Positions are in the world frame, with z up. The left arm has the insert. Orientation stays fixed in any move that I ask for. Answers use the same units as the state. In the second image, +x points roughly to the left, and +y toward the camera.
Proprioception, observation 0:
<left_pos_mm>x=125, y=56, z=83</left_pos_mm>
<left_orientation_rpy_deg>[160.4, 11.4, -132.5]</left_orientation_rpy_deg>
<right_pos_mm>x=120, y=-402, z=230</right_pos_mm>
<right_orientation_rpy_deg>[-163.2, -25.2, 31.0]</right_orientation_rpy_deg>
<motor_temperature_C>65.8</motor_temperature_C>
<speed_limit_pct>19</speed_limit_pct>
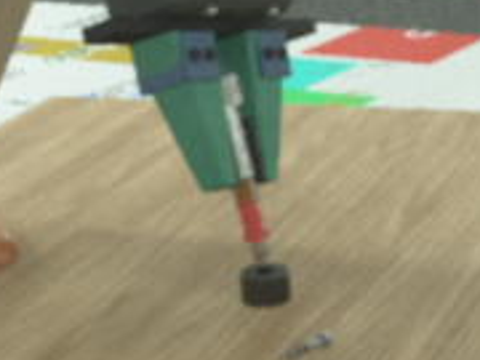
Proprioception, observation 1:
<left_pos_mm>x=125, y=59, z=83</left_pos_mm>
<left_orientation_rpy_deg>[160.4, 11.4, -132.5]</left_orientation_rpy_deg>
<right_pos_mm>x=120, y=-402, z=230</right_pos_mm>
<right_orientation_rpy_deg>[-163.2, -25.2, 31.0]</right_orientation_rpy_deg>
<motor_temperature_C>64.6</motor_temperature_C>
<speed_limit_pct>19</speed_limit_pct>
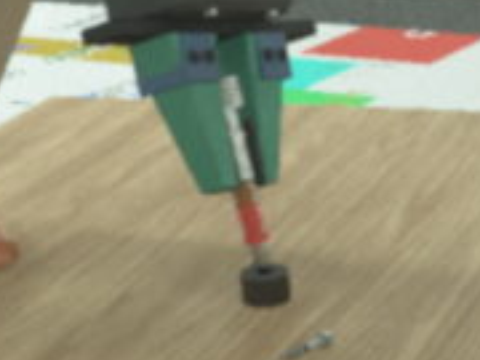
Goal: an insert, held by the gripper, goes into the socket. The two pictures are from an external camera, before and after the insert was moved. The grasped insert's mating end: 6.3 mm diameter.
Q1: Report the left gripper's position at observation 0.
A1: x=125, y=56, z=83

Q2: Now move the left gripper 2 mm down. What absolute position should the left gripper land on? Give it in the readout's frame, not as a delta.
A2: x=125, y=59, z=81

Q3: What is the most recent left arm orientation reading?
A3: [160.4, 11.4, -132.5]
